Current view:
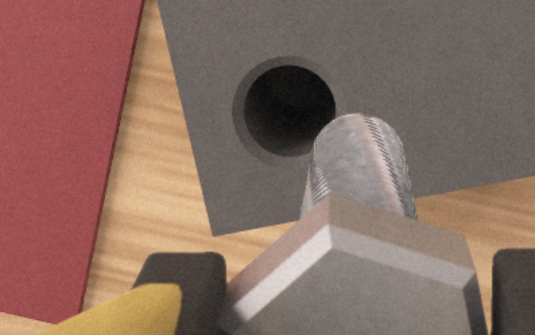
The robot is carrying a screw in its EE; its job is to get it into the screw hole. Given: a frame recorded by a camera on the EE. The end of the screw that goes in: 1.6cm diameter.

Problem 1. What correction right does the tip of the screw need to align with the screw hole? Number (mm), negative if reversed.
-12.7

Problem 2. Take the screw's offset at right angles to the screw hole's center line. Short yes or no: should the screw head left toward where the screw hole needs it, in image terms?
Yes

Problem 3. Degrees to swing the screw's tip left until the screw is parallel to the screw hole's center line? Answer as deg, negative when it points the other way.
0

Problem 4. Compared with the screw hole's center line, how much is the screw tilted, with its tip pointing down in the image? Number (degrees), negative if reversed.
0

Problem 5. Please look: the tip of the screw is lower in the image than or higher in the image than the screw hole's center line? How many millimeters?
2.7 mm lower
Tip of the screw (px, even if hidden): (357, 158)
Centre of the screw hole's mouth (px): (289, 113)
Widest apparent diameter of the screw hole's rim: 94 px
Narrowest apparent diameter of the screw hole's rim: 91 px
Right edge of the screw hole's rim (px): (336, 113)
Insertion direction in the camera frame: [-0.02, -0.28, 0.96]
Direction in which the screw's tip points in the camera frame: [-0.02, -0.28, 0.96]
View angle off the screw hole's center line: 10 degrees

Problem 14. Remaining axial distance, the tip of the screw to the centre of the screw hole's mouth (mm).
Unclear from nearly end-on: probably 13 to 39 mm. A side view would help.
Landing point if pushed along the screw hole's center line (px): (357, 127)
